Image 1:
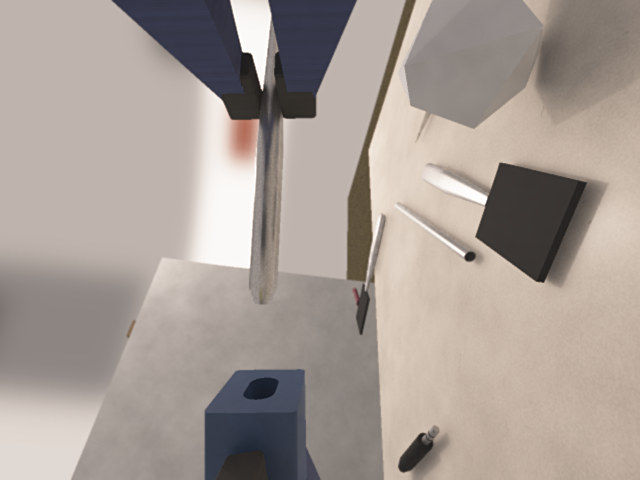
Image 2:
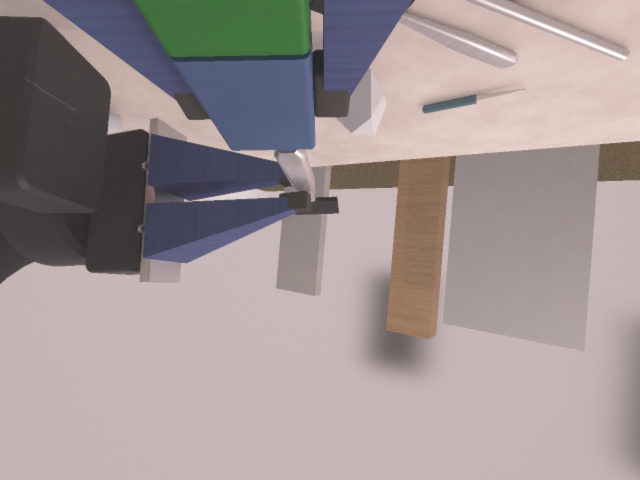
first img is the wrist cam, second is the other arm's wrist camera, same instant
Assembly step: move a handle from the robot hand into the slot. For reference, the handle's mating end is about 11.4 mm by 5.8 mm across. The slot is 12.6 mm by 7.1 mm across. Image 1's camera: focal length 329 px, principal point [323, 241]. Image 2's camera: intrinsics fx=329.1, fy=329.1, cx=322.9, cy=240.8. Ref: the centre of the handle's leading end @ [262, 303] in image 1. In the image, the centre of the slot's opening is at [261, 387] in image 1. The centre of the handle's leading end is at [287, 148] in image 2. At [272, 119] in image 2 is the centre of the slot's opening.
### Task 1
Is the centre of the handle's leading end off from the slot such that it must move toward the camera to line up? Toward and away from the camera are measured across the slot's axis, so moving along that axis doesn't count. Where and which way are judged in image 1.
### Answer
yes
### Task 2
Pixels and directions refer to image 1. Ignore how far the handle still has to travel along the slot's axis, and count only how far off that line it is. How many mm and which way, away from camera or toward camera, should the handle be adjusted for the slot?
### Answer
2 mm toward the camera.
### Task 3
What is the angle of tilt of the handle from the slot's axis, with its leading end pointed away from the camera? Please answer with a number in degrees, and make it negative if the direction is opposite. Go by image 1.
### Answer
-3
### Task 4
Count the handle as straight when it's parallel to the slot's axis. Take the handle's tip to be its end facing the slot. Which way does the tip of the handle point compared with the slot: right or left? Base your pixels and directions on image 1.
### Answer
Left
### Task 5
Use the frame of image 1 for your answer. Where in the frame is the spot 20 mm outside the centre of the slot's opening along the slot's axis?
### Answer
[261, 301]
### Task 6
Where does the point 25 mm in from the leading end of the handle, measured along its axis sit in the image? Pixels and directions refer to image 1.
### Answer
[267, 201]
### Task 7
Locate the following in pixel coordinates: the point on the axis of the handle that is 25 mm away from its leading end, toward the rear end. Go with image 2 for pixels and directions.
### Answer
[298, 171]
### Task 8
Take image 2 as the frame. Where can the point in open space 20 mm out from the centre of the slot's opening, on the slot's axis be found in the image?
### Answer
[281, 149]
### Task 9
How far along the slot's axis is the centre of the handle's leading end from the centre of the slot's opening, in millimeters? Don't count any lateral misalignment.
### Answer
19 mm
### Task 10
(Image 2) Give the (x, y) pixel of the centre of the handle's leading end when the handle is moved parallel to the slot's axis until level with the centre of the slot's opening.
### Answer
[280, 119]
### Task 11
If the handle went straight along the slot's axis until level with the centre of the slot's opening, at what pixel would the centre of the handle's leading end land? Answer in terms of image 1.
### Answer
[263, 384]
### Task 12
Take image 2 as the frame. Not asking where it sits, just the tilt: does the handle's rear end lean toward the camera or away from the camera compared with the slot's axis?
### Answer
away
